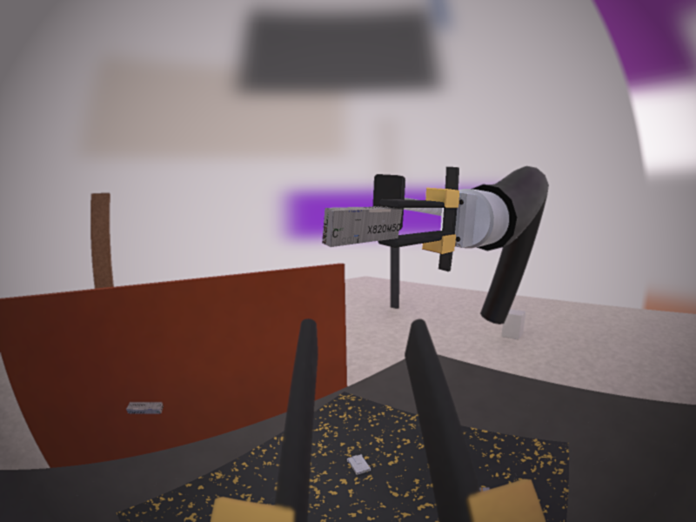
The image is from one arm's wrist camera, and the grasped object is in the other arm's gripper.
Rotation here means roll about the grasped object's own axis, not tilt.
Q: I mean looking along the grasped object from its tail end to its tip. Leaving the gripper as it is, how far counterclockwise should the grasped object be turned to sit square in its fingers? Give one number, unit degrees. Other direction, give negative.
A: -7
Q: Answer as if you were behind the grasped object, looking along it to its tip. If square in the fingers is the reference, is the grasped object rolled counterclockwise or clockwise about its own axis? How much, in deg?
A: 7 degrees counterclockwise
